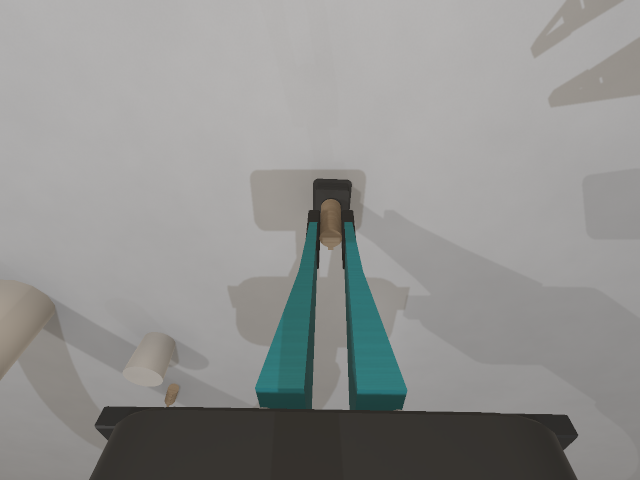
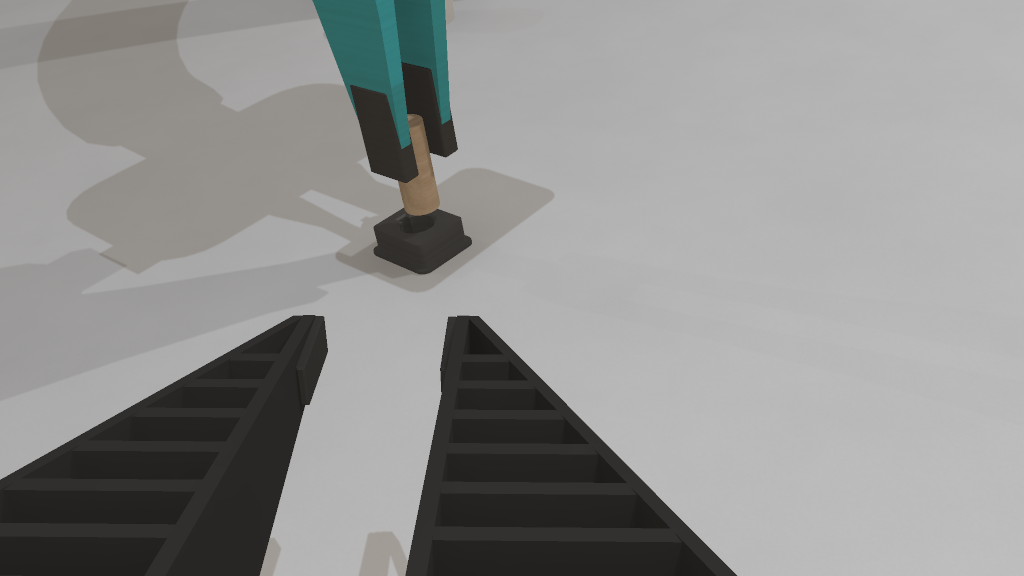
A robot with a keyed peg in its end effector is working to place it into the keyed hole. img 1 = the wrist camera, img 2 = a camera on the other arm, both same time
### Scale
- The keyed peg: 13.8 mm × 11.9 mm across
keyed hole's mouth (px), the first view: (331, 206)
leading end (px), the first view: (330, 207)
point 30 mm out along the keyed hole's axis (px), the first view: (331, 236)
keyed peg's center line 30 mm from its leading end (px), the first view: (330, 237)
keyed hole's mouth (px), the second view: (416, 222)
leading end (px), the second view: (422, 205)
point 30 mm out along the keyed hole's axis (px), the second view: (398, 142)
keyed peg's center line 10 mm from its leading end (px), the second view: (416, 179)
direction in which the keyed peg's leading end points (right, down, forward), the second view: [0.13, 0.81, 0.58]
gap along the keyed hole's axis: 7.5 mm
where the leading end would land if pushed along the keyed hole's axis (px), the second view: (426, 225)
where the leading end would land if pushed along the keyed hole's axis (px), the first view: (330, 200)

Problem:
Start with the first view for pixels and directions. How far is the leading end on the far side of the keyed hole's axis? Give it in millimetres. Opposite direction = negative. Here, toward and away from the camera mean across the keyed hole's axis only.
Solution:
-4.3

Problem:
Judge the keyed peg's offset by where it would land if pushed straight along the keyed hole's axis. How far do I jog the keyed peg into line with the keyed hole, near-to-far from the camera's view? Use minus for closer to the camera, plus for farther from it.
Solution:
+4.3 mm

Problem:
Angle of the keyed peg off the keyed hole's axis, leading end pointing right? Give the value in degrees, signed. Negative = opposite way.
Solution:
-1
